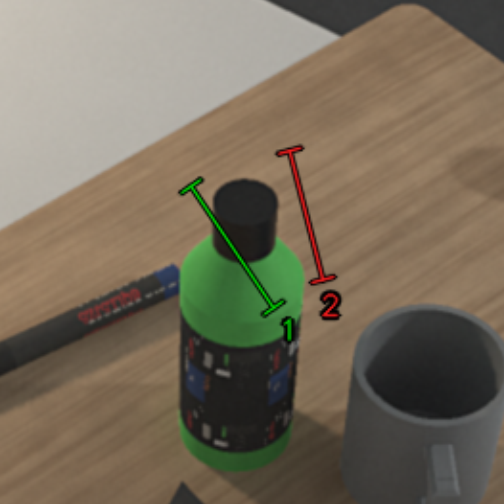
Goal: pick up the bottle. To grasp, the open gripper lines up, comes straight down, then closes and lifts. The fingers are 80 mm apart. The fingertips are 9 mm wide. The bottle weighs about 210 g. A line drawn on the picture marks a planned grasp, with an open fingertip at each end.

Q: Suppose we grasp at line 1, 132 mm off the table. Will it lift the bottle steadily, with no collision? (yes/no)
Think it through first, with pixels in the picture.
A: Open fingertips: (191, 186) and (273, 307)
Way in: clear.
The fingers overlap it by 23 mm from their tips.
Width at the pads: 27 mm
Once gripped, the pads press on it about 5° from head-on.
Weight: about 210 g
Center of mass: (239, 340), 7 mm horizontally from the middle of where it's gripped
The pads can hold that.
Answer: yes
